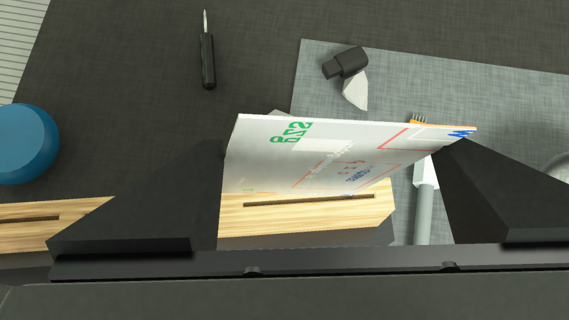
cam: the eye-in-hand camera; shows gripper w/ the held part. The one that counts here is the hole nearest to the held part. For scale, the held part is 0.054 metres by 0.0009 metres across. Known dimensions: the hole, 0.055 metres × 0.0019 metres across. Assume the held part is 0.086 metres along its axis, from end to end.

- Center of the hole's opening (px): (308, 199)
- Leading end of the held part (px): (283, 193)
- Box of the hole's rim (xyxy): [243, 193, 373, 206]
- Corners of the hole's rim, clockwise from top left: (243, 202), (372, 193), (373, 197), (244, 206)
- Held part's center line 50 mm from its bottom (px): (318, 162)
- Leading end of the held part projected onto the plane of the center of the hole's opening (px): (283, 203)

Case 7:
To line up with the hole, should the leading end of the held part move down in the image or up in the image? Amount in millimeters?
Up, 2 mm

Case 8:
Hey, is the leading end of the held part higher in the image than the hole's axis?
No

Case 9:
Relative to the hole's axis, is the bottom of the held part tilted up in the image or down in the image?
Up

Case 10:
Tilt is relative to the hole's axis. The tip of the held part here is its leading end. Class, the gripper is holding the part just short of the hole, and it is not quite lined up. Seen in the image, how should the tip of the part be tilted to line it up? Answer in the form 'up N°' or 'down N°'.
down 4°

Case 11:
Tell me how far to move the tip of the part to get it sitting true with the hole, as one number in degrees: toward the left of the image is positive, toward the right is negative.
-10°

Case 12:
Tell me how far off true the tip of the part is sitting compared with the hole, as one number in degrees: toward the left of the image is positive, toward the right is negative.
10°

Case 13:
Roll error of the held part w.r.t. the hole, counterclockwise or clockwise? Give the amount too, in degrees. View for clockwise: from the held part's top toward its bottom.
Clockwise, 3°

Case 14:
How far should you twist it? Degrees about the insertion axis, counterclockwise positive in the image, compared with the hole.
+3
